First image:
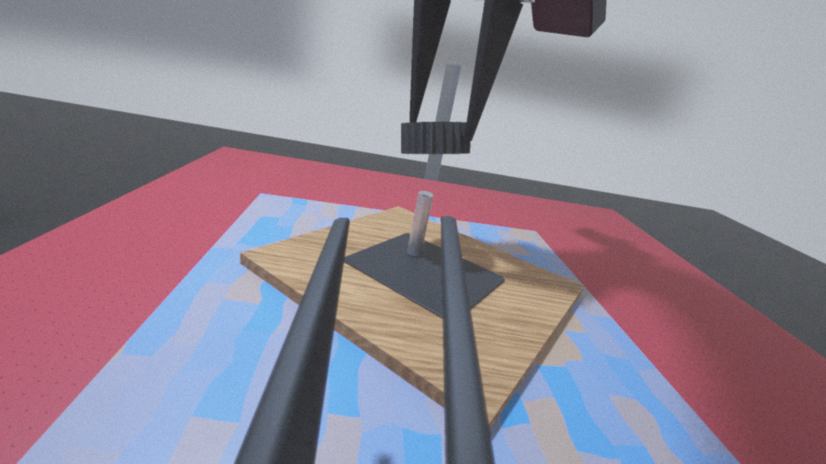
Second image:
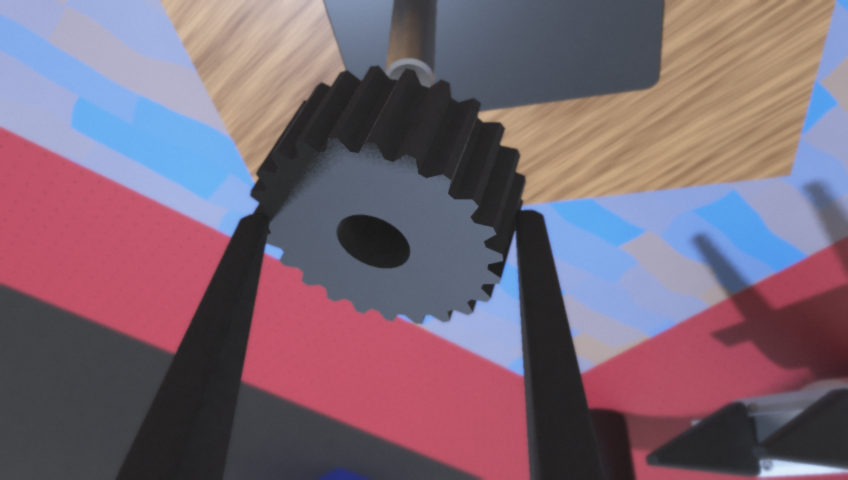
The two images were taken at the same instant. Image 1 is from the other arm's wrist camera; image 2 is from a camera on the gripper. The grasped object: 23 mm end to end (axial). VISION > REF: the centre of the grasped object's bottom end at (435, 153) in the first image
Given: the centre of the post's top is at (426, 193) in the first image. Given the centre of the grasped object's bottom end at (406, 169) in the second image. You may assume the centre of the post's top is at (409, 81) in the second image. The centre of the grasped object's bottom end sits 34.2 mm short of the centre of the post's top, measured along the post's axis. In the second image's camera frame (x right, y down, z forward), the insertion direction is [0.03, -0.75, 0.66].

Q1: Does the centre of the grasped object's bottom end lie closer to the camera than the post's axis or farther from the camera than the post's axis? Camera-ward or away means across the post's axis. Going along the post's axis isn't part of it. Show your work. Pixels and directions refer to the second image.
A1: The second image: leading end at (406, 169), post at (409, 81)
The first image: leading end at (435, 153), post at (426, 193)
Let g be the gap along the axis, d the offset away from the second image's camera, and s the offset to the right in the second image
s ≈ 1.0 mm
In the second image it looks 19.5 mm out along the axis: 0.59 g + 0.81 d = 19.5
In the first image it looks 32.5 mm out along the axis: 0.95 g - 0.21 d - 0.22 s = 32.5
Solving: g = 34.2 mm, d = -0.9 mm
=> closer
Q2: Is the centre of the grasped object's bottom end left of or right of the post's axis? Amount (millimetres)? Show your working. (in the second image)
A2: Leading end at (406, 169), post at (409, 81)
Gap along the axis ≈ 34.2 mm
Pushed straight on, it lands at (413, 79)
Its miss has a component of 3.8 px right
Scale that way ≈ 3.83 px/mm
Offset = 3.8 / 3.83 = 1.0 mm
=> 1.0 mm right
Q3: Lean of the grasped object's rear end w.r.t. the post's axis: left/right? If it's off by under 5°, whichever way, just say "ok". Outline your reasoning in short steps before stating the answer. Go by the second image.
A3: Leading end at (406, 169)
20 mm back along its center line: (378, 231)
If it were straight, that would be at (402, 234)
The difference has a component of 24.2 px left
At about 4.76 px/mm, that's 24.2 / 4.76 = 5.1 mm
Its rear end leans asin(5.1 / 20) = 15° that way, so its leading end points right
=> left
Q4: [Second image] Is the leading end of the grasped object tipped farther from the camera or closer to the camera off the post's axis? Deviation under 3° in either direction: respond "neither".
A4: neither
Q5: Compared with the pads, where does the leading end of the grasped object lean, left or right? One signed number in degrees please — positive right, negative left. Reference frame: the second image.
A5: +15
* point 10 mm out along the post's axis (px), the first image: (428, 181)
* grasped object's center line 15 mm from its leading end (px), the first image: (435, 134)
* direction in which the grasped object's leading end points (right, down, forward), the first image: [0.00, 0.97, 0.23]
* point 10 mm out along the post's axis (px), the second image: (407, 105)
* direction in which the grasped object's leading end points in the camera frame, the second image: [0.29, -0.72, 0.63]
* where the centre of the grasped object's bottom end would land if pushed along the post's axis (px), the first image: (427, 193)
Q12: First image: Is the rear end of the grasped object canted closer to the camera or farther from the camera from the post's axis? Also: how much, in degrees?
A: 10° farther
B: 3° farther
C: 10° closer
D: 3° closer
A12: A
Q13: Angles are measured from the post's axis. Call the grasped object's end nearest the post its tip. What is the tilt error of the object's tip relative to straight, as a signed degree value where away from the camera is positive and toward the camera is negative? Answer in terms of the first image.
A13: -10°
